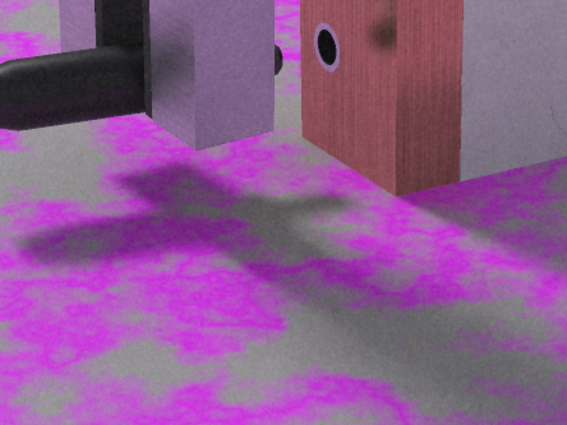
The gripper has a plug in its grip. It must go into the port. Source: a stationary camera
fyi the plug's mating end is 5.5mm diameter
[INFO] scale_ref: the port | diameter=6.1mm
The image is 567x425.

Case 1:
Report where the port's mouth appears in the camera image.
[327, 47]
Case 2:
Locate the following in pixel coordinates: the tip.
[278, 57]
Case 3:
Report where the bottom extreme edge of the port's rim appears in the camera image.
[330, 65]
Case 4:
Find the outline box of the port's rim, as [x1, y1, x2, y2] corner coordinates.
[317, 29, 336, 65]
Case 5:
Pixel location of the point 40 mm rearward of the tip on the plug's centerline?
[41, 91]
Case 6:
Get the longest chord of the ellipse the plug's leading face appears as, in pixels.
23 px
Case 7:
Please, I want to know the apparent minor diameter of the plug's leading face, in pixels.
8 px
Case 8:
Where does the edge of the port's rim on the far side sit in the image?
[318, 49]
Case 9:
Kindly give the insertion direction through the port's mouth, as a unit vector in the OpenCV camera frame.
[0.92, -0.19, 0.34]
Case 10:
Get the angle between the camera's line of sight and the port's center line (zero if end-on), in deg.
61 degrees
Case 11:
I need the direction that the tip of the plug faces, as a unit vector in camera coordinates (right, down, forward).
[0.97, -0.14, 0.21]
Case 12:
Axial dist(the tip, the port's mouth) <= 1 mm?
No
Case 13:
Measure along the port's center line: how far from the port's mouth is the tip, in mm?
9.2 mm
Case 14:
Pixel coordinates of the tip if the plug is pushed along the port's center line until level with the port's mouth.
[327, 47]
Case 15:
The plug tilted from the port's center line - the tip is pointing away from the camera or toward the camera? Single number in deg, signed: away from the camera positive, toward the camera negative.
-7
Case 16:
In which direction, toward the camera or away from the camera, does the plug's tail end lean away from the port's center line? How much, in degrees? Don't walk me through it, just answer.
Away, 7 degrees
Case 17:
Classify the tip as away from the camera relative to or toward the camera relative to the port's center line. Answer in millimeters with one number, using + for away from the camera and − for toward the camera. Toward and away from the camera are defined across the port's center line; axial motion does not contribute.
-0.2
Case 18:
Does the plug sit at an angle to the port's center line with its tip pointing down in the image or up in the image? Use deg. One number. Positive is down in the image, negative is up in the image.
3
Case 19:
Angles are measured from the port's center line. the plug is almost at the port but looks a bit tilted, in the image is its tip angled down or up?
its tip is angled down.
